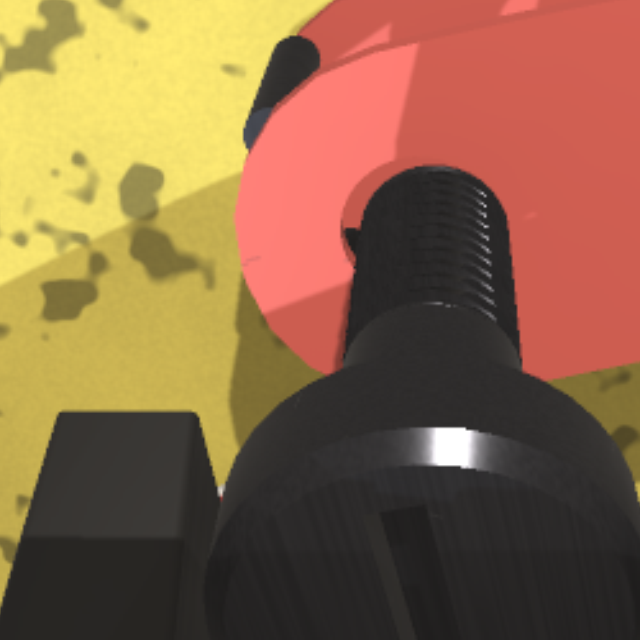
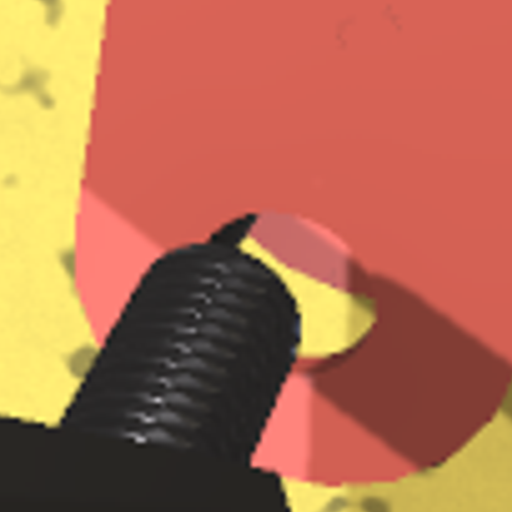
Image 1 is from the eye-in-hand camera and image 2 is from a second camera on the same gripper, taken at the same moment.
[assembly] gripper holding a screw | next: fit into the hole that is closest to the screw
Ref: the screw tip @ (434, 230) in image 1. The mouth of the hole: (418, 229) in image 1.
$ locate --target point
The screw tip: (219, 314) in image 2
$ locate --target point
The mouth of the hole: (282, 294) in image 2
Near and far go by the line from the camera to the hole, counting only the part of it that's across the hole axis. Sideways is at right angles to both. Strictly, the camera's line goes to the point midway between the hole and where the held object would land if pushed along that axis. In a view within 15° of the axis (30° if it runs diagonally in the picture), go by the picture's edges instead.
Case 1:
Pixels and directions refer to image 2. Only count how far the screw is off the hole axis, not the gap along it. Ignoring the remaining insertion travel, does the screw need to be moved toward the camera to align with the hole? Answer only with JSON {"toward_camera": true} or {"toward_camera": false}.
{"toward_camera": false}
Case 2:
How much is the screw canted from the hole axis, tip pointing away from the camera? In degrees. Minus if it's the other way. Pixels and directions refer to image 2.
-1
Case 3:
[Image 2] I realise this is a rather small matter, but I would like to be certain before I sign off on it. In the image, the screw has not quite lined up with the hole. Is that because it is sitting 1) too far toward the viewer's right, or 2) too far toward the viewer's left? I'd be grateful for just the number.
2
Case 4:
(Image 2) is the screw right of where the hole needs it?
no
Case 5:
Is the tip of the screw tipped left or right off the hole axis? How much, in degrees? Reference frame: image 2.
Left, 2°
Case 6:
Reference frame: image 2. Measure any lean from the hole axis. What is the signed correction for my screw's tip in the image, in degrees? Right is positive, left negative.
2°
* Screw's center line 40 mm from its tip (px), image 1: (430, 549)
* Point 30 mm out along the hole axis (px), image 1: (419, 406)
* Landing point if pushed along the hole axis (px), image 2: (251, 261)
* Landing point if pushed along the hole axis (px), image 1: (432, 196)
